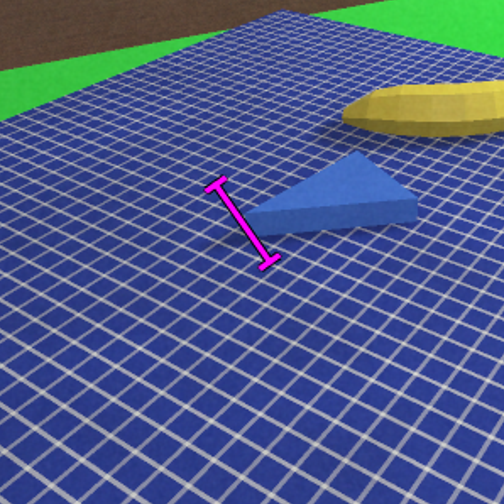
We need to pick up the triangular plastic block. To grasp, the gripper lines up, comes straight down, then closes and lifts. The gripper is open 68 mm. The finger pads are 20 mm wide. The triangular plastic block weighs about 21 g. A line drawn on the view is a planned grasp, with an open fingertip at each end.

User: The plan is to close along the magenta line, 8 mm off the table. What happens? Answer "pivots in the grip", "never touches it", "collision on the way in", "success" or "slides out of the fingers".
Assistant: success
